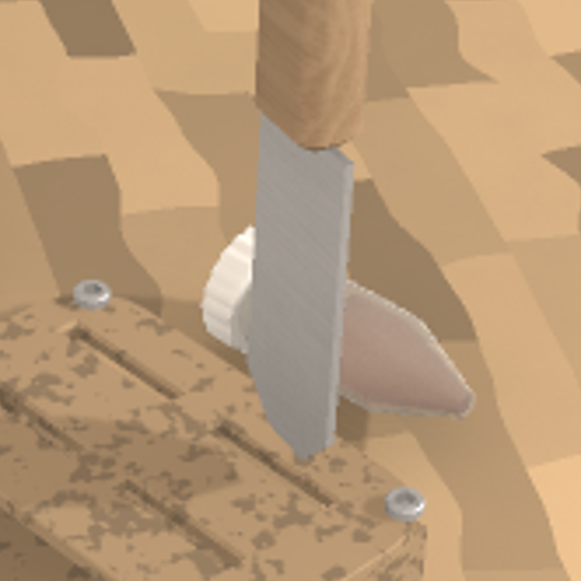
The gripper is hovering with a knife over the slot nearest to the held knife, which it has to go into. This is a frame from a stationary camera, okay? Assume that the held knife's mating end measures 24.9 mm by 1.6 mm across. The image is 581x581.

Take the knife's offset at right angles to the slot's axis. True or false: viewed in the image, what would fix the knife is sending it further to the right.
False

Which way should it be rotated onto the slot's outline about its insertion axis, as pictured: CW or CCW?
CCW

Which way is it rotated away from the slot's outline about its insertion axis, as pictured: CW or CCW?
CW
